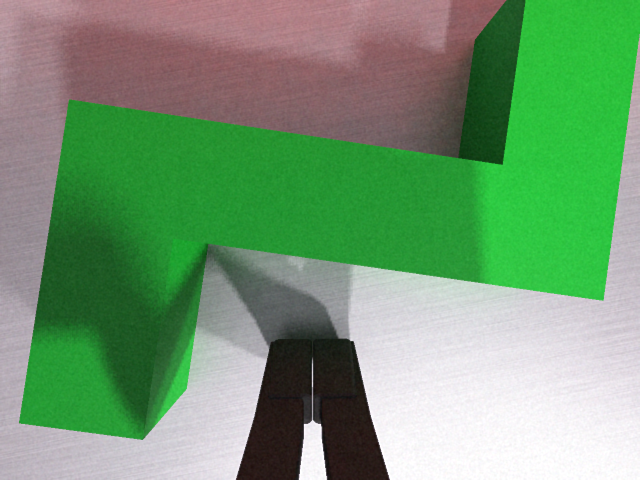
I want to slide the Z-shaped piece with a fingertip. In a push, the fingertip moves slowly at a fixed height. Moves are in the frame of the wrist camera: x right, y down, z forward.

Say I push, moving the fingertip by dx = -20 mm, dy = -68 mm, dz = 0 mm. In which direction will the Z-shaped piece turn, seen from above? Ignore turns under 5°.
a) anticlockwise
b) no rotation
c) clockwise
c

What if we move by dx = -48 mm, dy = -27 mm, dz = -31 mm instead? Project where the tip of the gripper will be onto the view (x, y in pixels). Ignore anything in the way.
[83, 272]

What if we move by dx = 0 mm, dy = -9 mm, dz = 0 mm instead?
[312, 323]

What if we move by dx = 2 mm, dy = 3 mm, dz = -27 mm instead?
[317, 404]
